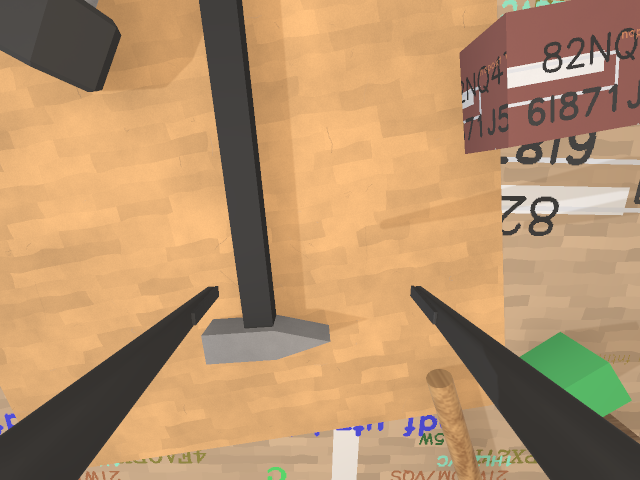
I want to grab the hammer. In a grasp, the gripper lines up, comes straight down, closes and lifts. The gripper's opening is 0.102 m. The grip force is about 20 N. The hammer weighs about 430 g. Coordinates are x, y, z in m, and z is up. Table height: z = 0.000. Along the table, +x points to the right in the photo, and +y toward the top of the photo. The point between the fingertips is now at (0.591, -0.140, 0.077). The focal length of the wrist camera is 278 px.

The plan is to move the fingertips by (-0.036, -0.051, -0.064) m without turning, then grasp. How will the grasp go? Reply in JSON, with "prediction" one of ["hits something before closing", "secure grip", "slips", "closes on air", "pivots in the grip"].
{"prediction": "secure grip"}

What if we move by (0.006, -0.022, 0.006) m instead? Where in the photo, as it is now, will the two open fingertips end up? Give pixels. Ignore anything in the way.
(229, 334) and (422, 333)

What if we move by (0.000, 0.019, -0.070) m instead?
(248, 230) and (381, 230)

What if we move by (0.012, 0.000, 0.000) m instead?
(242, 290) and (432, 290)

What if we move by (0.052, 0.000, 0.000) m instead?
(317, 290) and (506, 290)

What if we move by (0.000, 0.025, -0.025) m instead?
(229, 234) and (399, 235)

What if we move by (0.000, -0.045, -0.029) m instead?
(239, 336) and (391, 335)

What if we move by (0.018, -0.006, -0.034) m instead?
(265, 278) and (420, 278)

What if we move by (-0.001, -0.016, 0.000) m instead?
(219, 319) and (406, 318)
